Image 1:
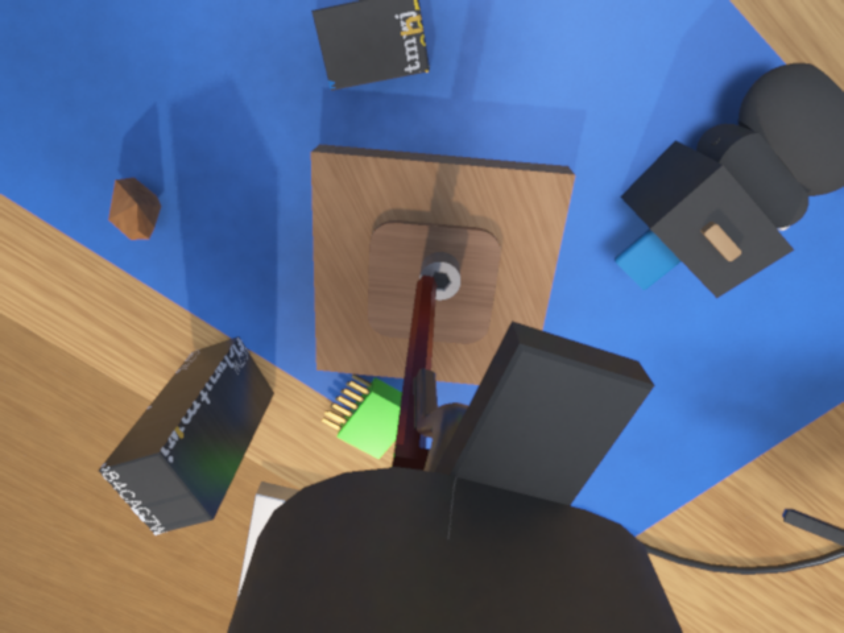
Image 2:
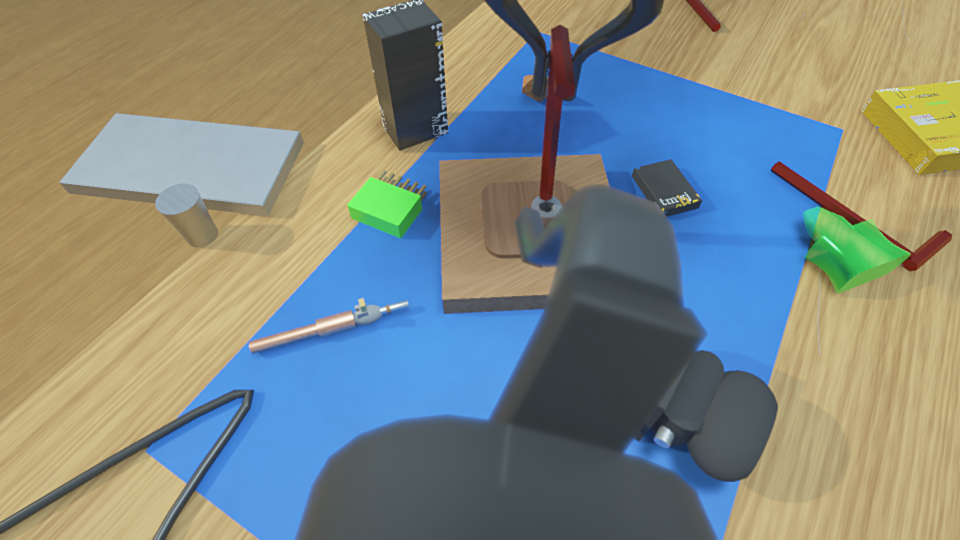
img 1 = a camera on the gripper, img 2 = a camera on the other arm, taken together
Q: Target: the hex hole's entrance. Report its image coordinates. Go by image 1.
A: [439, 281]
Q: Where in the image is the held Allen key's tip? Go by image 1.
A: [426, 282]
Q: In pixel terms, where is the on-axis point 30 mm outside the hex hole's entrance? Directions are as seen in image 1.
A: [437, 323]
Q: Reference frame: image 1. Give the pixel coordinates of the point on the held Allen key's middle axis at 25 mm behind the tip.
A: [423, 320]
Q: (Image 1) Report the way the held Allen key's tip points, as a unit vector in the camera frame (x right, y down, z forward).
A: [0.05, -0.52, 0.85]
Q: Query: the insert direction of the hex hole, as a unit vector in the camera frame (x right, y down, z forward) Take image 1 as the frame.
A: [0.05, -0.48, 0.87]
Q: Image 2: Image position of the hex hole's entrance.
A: [546, 206]
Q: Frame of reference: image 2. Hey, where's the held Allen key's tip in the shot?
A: [545, 196]
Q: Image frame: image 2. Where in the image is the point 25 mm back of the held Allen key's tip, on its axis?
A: [549, 158]
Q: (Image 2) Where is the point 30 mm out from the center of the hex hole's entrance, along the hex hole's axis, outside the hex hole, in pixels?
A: [553, 160]
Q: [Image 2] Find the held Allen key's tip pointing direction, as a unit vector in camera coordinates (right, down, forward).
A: [0.05, 0.57, 0.82]
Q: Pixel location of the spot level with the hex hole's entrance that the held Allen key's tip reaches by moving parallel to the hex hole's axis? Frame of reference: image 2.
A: [545, 199]
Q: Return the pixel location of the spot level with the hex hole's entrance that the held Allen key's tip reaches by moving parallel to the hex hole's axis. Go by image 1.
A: [427, 280]
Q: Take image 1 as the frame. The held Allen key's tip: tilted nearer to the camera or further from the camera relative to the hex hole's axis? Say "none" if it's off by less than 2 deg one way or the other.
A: nearer
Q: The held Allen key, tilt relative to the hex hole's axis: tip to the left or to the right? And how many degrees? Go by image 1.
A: 0 deg
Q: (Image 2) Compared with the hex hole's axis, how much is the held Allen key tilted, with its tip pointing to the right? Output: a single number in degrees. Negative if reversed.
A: 2
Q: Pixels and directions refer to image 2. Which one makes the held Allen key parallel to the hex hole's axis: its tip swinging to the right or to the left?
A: left
